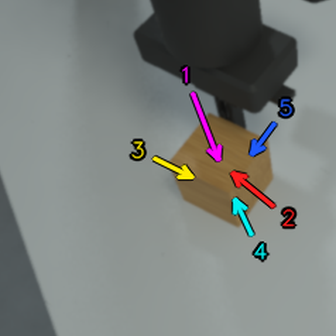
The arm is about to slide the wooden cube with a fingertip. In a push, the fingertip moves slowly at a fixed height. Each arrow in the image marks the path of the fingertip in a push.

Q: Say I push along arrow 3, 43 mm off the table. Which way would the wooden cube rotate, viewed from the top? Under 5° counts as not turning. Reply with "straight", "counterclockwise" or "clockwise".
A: counterclockwise
